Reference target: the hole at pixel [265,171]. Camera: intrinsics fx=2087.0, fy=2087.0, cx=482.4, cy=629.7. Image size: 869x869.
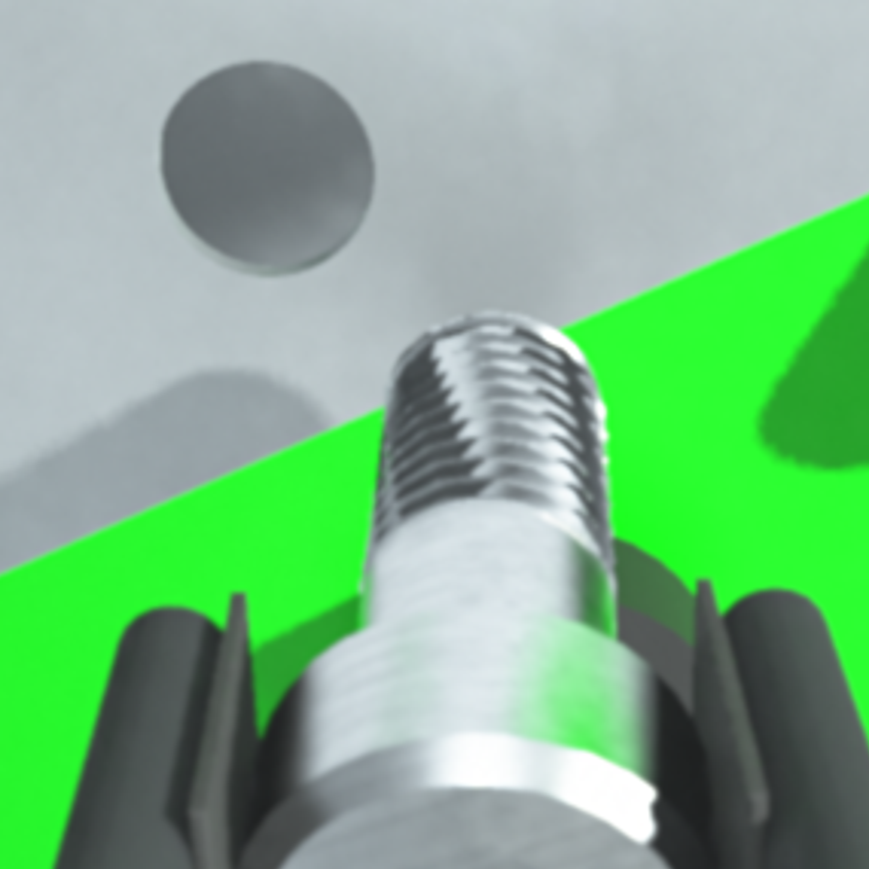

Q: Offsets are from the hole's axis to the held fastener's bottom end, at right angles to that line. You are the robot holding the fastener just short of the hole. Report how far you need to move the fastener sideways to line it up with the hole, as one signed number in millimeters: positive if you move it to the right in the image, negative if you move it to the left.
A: -22 mm
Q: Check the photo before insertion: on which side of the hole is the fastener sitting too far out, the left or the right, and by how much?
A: The right, 22 mm
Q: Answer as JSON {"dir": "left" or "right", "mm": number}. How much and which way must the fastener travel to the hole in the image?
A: {"dir": "left", "mm": 22}
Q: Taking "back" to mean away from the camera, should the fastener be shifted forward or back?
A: forward
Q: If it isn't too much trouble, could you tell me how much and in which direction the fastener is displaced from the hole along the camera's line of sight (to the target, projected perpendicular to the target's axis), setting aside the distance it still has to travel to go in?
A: 14 mm away from the camera
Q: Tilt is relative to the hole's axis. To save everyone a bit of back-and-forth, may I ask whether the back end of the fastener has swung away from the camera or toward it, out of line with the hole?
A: Away
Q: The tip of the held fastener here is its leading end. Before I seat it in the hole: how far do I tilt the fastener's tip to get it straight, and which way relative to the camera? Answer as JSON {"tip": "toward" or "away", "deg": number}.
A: {"tip": "away", "deg": 7}
